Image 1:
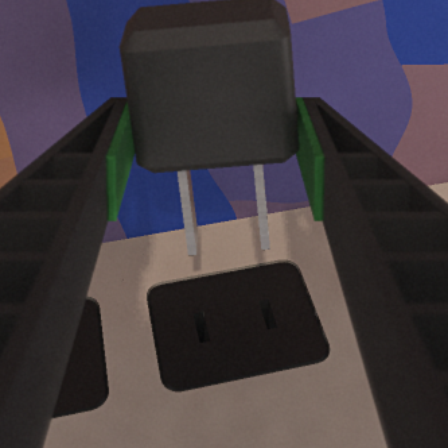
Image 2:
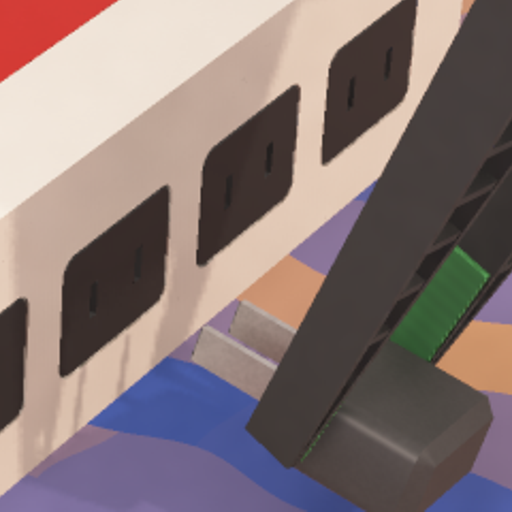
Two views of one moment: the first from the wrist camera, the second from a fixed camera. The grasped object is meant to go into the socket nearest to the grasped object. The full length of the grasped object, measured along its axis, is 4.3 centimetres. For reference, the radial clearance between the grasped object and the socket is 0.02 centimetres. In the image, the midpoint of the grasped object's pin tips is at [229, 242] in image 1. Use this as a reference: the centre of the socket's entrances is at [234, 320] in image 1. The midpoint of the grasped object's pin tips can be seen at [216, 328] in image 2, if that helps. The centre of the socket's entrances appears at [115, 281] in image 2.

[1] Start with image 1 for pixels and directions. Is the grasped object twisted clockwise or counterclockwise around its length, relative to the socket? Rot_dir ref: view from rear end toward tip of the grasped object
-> clockwise

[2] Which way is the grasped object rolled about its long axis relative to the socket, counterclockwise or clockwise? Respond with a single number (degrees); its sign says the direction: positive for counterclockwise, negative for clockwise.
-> -12

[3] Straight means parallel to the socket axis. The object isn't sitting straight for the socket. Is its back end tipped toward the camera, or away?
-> Away

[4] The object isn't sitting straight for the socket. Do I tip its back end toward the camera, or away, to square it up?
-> Toward

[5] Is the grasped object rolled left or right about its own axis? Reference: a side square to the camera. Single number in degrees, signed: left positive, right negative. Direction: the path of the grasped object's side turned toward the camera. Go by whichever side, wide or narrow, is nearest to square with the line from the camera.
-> 4

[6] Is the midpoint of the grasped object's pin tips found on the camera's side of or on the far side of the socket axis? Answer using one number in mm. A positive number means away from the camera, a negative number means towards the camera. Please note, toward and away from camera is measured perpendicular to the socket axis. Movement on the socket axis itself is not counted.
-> 0.4

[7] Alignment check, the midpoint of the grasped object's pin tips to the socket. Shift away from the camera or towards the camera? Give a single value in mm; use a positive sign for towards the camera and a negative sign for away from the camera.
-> 0.4
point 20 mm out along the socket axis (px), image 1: [232, 241]
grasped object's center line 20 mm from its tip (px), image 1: [218, 142]
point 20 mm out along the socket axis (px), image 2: [219, 328]
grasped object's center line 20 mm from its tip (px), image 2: [323, 391]
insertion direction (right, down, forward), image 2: [-0.76, -0.32, 0.57]
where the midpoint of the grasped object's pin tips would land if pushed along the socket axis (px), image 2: [117, 283]
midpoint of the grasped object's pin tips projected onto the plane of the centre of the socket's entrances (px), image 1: [231, 318]

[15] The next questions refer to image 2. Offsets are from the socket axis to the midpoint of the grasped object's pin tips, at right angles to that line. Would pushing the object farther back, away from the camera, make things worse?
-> Yes

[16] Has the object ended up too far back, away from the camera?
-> Yes
